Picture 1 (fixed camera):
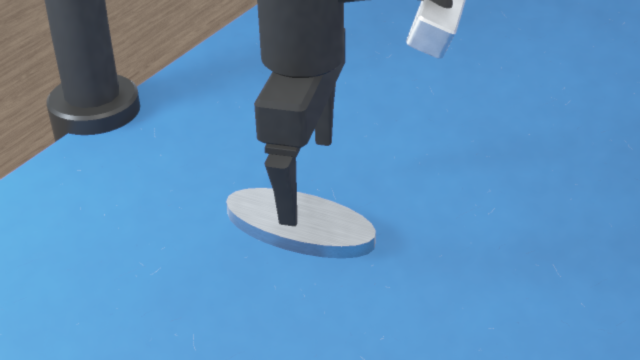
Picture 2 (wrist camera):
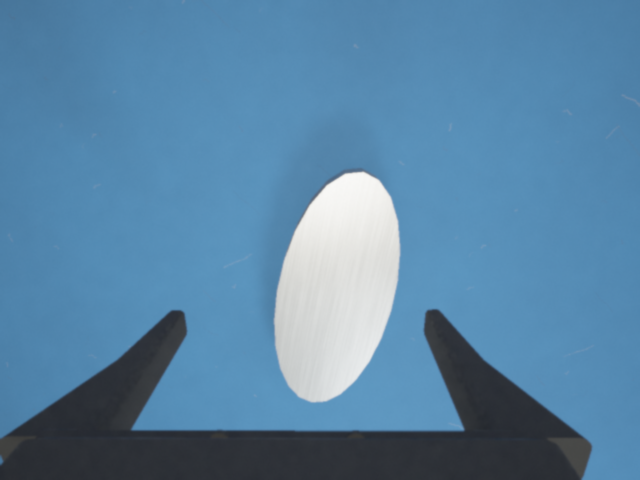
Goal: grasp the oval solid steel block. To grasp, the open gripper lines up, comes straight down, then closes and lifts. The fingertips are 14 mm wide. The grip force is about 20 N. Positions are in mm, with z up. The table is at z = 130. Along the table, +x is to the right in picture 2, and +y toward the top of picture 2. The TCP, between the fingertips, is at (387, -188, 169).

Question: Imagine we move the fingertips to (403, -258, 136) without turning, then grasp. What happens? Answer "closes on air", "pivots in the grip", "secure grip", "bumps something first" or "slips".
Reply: slips

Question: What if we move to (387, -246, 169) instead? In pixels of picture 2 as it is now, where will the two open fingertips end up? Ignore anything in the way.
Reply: (200, 422) and (413, 422)

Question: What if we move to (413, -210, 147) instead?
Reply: (255, 336) and (460, 336)

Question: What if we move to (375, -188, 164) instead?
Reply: (164, 316) and (396, 315)

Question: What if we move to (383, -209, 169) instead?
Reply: (183, 361) and (411, 360)

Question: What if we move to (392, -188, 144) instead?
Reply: (211, 296) and (422, 295)

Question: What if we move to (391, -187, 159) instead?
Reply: (202, 310) and (428, 309)

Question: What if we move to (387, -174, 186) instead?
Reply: (168, 316) and (440, 315)
